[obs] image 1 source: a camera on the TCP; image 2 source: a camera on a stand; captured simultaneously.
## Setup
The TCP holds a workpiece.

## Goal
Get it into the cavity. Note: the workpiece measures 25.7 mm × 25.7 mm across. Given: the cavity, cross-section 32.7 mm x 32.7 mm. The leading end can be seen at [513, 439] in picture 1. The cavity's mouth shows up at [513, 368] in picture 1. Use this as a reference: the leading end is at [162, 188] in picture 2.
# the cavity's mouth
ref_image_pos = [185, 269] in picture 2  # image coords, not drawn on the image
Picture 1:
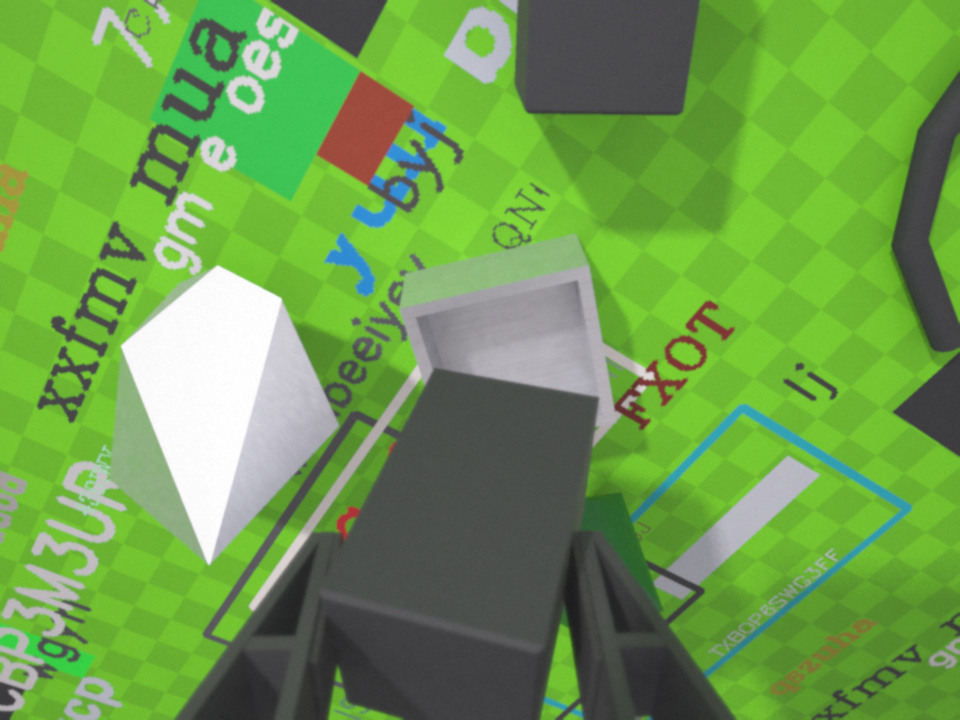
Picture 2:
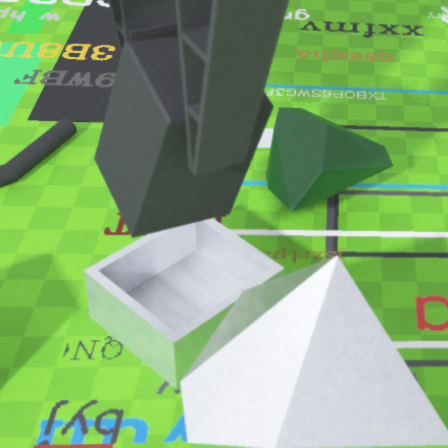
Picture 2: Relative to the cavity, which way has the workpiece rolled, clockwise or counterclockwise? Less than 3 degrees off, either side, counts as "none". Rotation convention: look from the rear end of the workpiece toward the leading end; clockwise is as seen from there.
clockwise
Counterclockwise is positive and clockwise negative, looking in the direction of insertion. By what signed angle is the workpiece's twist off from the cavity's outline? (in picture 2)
-15°
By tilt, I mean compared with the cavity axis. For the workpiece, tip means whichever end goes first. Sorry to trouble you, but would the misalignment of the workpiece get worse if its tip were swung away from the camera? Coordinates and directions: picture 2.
Yes
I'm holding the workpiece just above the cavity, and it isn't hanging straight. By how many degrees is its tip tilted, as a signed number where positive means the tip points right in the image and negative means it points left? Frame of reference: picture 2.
-14°
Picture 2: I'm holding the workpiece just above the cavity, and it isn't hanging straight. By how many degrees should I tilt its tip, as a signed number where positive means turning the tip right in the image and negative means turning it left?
14°
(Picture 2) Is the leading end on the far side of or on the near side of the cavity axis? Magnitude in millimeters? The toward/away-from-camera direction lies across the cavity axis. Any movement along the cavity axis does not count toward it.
4.3 mm to the near side
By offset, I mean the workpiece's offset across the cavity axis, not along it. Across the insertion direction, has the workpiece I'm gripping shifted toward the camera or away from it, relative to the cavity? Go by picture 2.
It has shifted toward the camera.
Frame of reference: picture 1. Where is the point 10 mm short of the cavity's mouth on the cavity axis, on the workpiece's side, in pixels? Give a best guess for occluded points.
[516, 394]
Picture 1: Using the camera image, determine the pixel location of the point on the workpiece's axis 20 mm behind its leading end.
[480, 535]
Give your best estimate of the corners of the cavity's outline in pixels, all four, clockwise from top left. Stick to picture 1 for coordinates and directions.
[415, 317], [577, 280], [603, 415], [456, 446]
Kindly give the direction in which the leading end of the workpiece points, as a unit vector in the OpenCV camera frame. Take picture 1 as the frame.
[0.27, -0.60, 0.75]
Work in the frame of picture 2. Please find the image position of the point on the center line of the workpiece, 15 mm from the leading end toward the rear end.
[175, 149]
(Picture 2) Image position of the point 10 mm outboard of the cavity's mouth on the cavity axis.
[184, 242]
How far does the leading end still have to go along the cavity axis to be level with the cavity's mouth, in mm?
32.8 mm
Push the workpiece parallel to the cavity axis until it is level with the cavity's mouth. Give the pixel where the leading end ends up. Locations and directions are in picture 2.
[168, 282]
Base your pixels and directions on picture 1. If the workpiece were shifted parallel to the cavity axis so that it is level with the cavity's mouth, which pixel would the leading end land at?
[502, 343]
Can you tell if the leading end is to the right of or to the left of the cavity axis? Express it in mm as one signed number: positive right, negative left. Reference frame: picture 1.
-1.5
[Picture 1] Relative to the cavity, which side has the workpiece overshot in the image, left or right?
Left
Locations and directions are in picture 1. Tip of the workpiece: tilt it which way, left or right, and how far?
18° to the left
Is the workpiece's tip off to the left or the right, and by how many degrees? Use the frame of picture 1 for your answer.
The right, 18°
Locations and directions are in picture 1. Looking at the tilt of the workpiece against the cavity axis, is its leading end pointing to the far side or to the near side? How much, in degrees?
7 degrees to the near side
